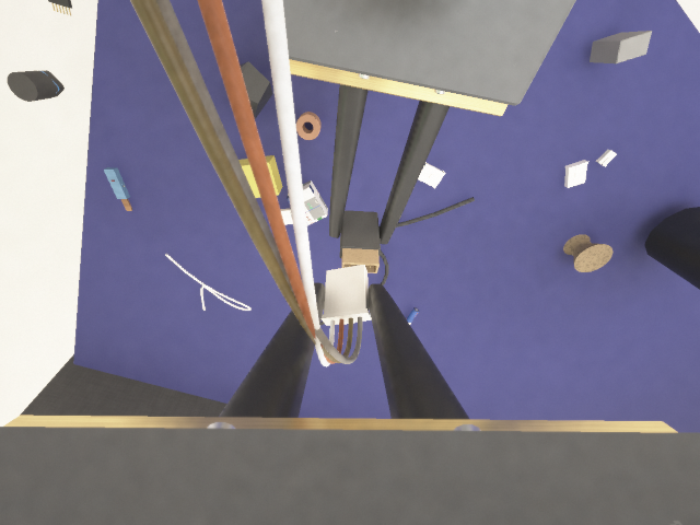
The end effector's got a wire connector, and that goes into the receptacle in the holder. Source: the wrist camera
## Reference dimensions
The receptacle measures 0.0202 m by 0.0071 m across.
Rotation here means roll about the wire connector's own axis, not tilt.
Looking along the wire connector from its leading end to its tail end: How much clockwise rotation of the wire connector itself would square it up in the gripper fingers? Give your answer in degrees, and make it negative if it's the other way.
-17

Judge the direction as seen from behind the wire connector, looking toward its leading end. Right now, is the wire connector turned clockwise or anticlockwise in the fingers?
anticlockwise

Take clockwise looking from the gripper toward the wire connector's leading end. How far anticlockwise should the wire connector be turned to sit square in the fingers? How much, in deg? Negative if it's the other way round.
-17
